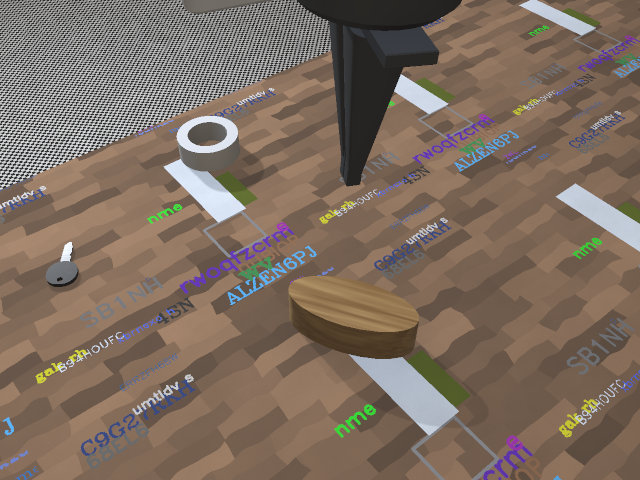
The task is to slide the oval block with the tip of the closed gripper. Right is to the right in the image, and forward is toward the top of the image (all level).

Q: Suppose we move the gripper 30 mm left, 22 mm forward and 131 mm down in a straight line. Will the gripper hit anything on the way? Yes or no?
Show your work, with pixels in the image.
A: Path of the gripper's tip: (349, 178) to (296, 304)
Height above the table: 129 mm to -2 mm
After 105 mm, a finger hits the oval block at (313, 286).
Answer: Yes
